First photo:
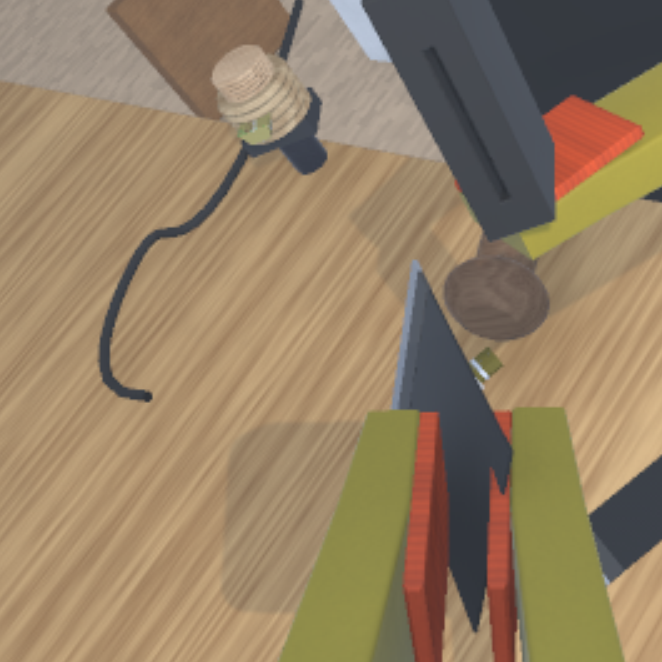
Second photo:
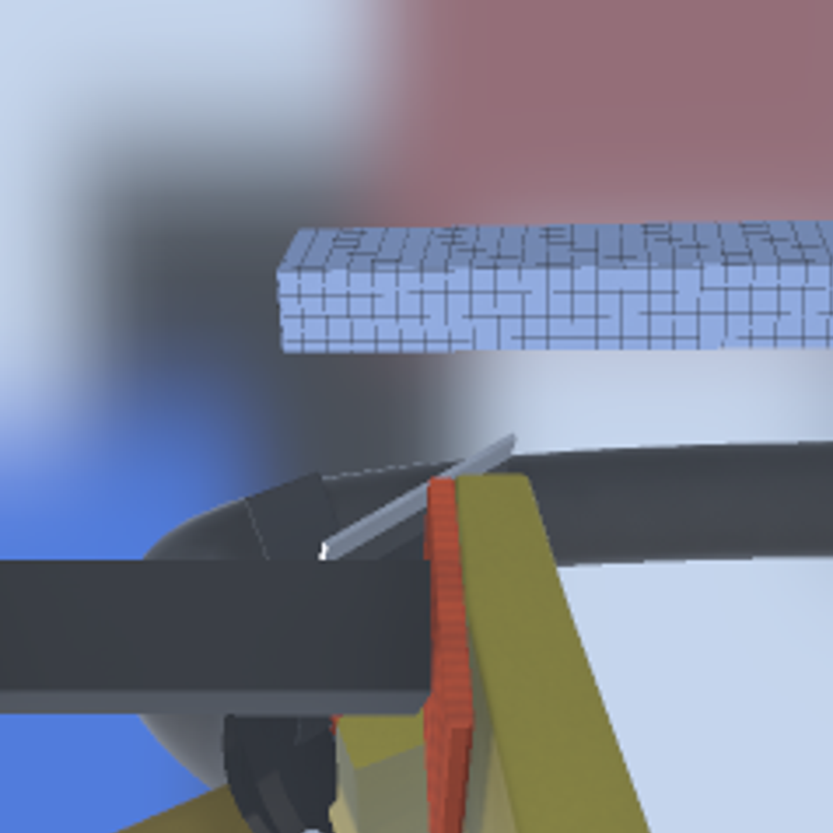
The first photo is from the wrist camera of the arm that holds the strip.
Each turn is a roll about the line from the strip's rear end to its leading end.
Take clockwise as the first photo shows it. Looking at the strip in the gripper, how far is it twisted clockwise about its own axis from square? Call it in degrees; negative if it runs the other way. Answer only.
12.3

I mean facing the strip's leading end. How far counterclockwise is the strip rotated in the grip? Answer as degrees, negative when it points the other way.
12.3

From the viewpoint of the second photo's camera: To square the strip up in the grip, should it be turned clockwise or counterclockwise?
clockwise
